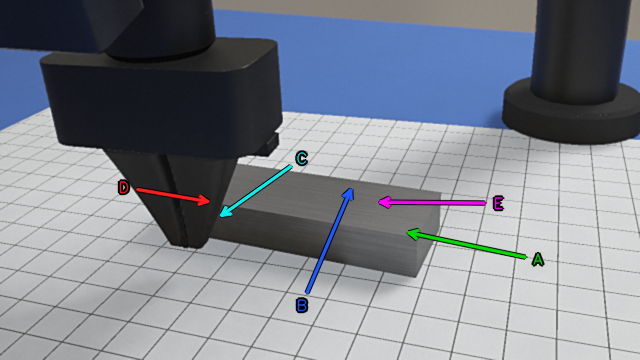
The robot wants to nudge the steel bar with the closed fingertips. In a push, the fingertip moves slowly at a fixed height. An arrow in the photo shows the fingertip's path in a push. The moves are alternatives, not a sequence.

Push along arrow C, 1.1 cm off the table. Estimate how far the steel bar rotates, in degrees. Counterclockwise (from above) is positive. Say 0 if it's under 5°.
35

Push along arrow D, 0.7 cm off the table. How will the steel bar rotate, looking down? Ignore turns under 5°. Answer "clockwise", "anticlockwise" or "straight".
straight

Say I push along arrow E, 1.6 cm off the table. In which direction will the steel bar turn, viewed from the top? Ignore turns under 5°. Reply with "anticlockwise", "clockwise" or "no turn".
no turn

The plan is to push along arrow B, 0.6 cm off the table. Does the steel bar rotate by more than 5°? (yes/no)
yes
